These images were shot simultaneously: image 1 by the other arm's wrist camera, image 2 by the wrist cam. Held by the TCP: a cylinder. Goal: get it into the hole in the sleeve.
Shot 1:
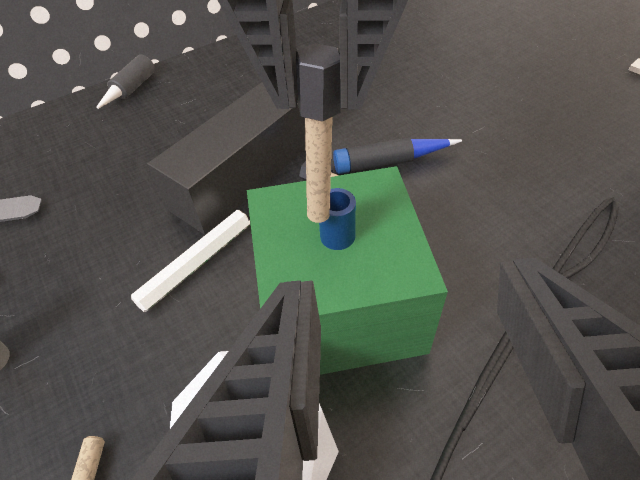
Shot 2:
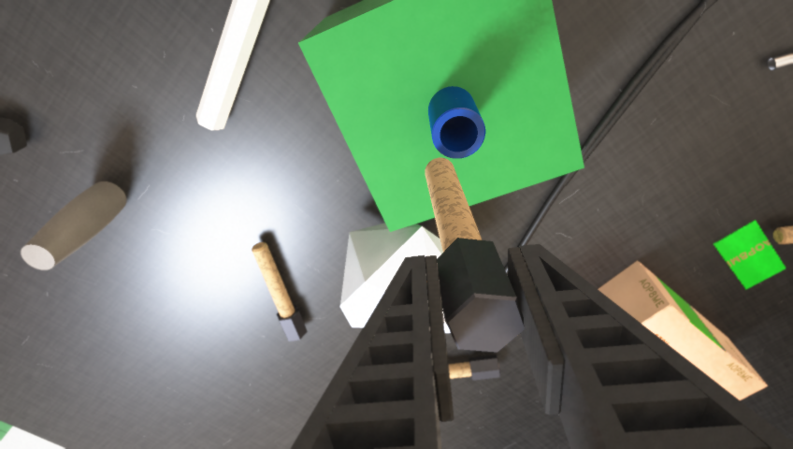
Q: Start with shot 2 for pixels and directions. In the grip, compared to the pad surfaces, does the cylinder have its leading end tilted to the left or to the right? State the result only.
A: left
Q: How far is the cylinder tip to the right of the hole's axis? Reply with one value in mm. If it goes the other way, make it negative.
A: -8.8
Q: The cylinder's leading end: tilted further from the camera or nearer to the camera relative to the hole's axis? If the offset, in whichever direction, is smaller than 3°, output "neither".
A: neither
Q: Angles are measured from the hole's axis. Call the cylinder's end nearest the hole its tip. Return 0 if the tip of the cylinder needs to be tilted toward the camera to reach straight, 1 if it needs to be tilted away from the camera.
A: 0
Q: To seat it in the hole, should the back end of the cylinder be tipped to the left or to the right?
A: left
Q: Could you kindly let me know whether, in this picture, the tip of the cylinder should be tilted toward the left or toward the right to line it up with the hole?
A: The tip should be tilted toward the right.
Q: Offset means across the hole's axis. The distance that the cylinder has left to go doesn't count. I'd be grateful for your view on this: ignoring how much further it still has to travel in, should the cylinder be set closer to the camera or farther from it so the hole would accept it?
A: closer
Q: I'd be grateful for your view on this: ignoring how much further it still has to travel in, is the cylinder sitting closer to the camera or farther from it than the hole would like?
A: farther
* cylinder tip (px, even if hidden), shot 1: [318, 216]
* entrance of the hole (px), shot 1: [336, 201]
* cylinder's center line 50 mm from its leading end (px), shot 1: [318, 120]
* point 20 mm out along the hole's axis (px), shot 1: [335, 168]
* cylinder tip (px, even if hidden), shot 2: [439, 170]
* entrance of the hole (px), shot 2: [458, 134]
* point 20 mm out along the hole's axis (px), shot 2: [466, 159]
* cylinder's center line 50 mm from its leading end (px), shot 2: [464, 252]
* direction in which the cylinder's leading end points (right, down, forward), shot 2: [-0.04, -0.50, 0.87]
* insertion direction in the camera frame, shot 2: [0.01, -0.53, 0.85]
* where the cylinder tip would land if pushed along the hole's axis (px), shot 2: [438, 167]
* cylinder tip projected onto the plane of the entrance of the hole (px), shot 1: [318, 219]
